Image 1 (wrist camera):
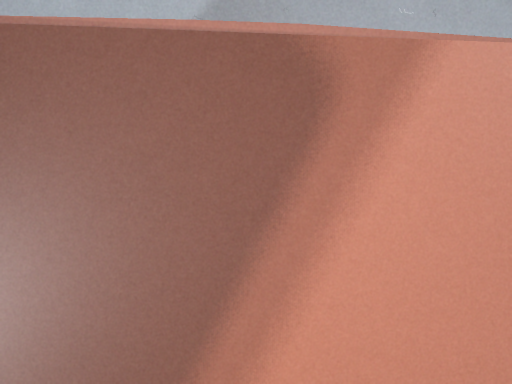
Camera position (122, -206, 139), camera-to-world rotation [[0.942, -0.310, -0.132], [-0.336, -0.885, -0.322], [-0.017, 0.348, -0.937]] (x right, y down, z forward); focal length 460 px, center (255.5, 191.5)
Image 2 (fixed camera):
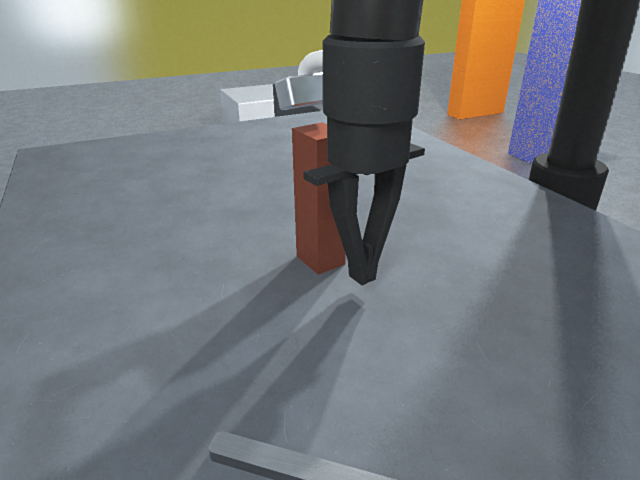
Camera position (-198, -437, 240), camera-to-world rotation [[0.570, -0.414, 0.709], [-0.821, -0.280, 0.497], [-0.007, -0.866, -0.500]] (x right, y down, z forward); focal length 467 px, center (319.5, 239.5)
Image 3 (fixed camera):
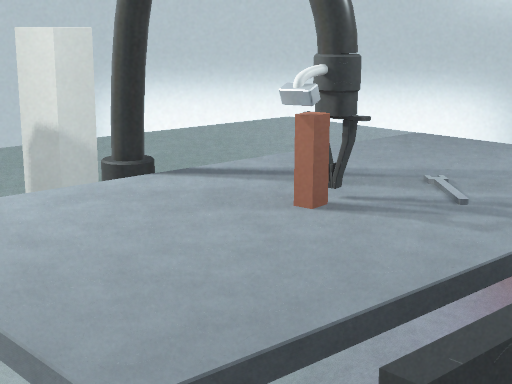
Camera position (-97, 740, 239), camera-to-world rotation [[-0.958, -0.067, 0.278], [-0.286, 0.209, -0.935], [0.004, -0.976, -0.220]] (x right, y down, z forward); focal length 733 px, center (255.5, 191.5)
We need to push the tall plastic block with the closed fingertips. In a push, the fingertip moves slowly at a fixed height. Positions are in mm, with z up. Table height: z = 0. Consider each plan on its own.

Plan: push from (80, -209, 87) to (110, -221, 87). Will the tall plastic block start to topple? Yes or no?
Yes

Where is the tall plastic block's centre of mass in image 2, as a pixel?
(320, 200)

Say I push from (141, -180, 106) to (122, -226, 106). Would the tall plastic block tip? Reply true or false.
true
